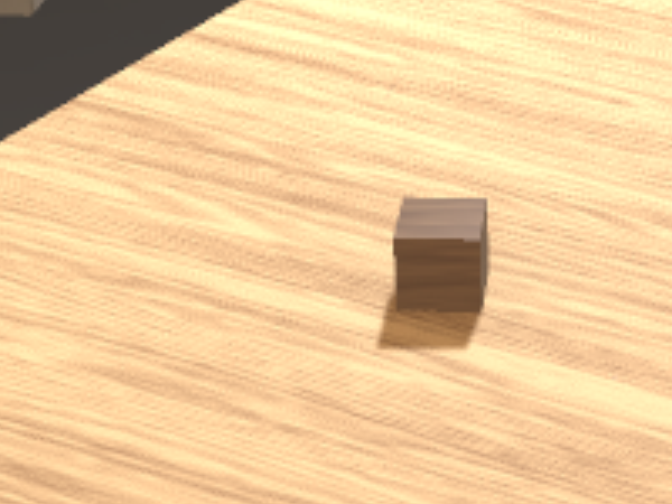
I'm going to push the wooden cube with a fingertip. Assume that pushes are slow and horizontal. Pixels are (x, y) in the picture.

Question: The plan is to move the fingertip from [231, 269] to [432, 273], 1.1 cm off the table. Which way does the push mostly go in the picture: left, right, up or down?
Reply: right

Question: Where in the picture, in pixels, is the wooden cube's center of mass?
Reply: [442, 254]

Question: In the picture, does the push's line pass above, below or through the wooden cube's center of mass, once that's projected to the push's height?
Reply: Below it

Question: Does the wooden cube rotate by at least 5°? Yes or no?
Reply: Yes
